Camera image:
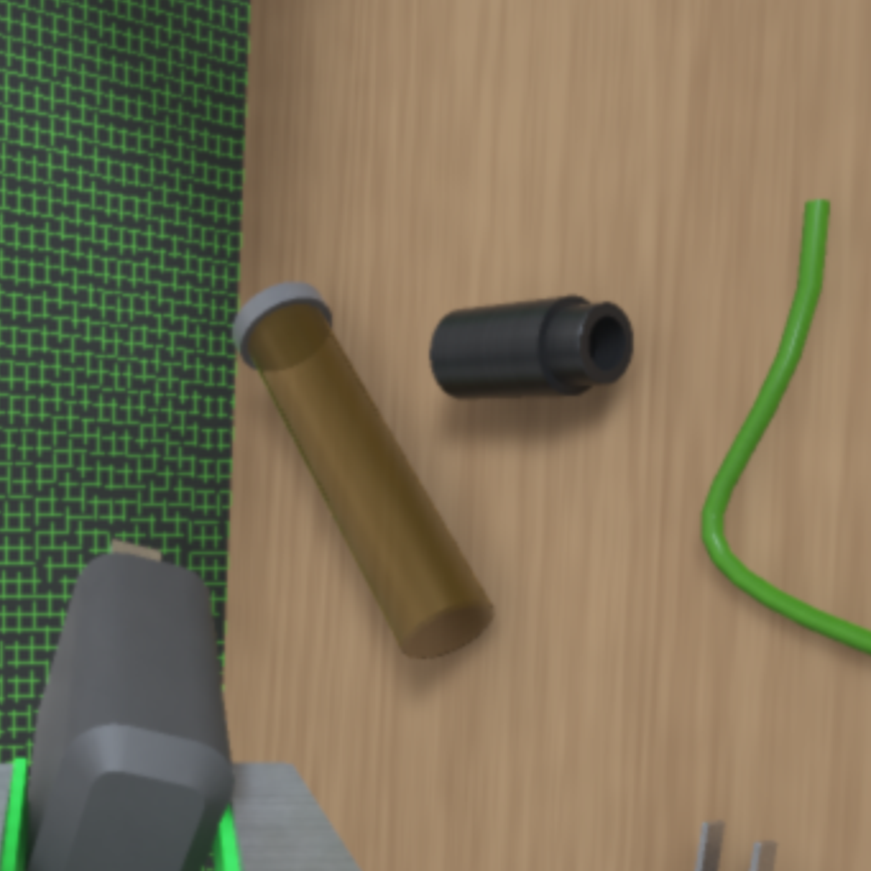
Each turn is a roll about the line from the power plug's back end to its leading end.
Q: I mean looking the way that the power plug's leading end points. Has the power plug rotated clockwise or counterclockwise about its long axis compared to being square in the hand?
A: Clockwise

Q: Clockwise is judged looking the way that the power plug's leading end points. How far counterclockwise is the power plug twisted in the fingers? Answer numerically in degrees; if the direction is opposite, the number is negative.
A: -16
